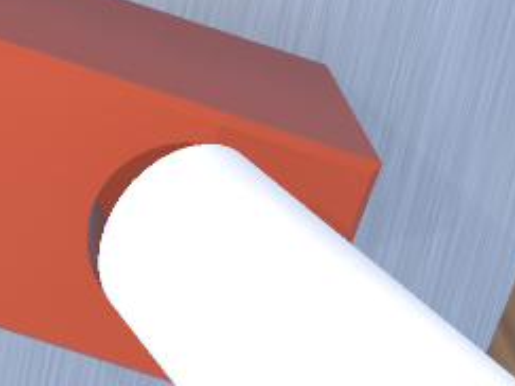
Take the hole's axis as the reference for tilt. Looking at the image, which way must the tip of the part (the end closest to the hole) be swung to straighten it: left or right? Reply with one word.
right

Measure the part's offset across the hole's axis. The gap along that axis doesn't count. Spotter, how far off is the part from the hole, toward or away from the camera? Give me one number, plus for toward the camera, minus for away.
+8.5 mm

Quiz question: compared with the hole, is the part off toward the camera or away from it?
Toward it

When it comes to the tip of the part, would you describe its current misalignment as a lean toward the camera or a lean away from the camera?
Toward

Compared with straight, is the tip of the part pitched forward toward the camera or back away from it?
The tip is pitched forward toward the camera.

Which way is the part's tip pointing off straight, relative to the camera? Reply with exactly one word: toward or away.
toward

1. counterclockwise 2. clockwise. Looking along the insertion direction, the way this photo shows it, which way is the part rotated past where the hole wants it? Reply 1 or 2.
1

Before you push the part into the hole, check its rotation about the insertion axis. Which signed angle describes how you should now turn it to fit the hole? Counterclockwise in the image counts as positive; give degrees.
-19°

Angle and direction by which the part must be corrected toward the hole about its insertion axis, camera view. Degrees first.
19° clockwise
